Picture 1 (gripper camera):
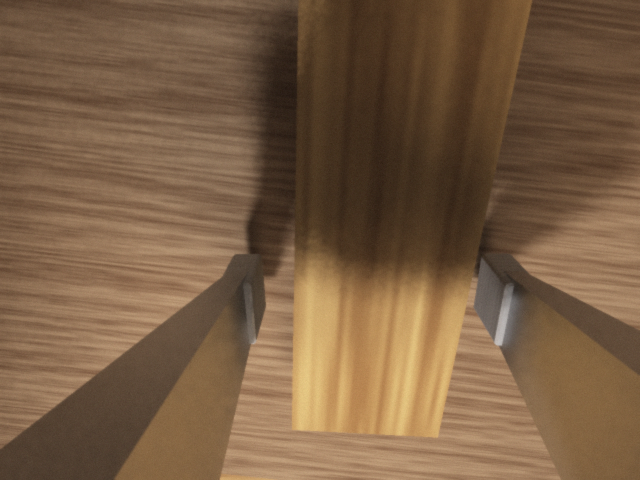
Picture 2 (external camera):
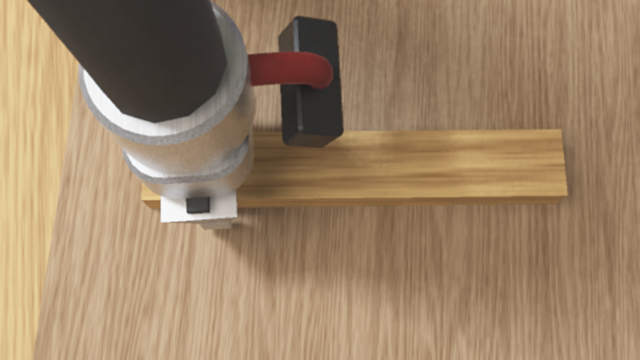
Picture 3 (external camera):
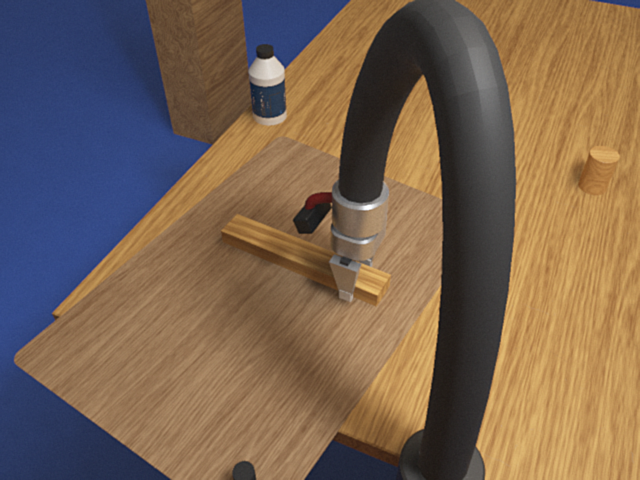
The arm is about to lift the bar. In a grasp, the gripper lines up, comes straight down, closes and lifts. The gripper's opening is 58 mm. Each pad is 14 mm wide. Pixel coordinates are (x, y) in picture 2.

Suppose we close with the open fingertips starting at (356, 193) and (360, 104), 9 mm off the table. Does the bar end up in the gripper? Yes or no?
No
